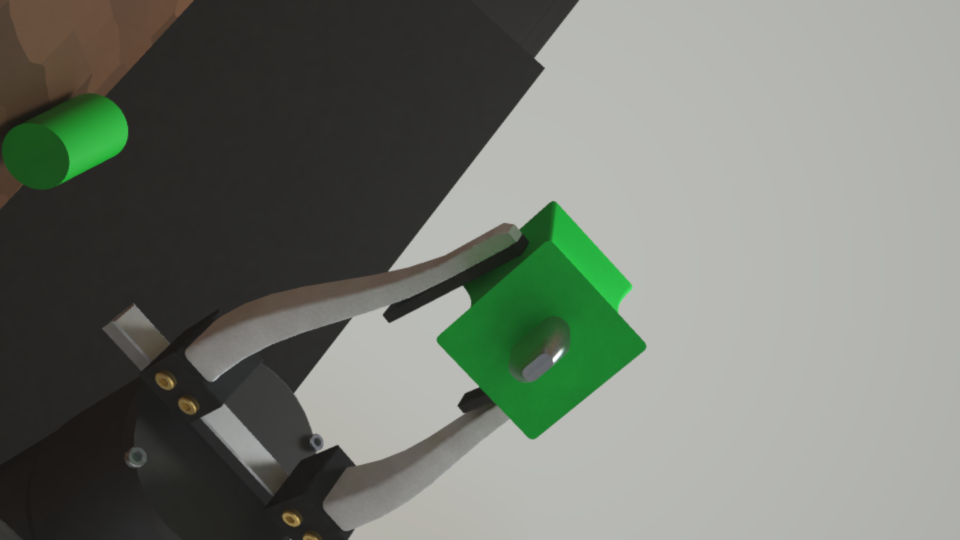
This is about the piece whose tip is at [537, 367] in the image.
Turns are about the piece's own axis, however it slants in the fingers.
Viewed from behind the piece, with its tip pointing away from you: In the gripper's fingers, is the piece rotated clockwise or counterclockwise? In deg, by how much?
Clockwise, 6°

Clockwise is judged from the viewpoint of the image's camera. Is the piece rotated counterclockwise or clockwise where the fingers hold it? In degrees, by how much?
Counterclockwise, 6°
